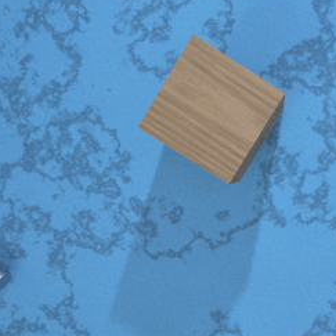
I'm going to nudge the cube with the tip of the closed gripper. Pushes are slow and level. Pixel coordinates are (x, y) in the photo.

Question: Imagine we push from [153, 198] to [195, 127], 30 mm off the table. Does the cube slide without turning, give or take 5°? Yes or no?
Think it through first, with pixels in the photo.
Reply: In the photo, it goes mostly up.
The center of mass is at [219, 117].
The push's line passes left of the center of mass.
Pushing up, left of the center of mass, turns it clockwise.
Answer: No
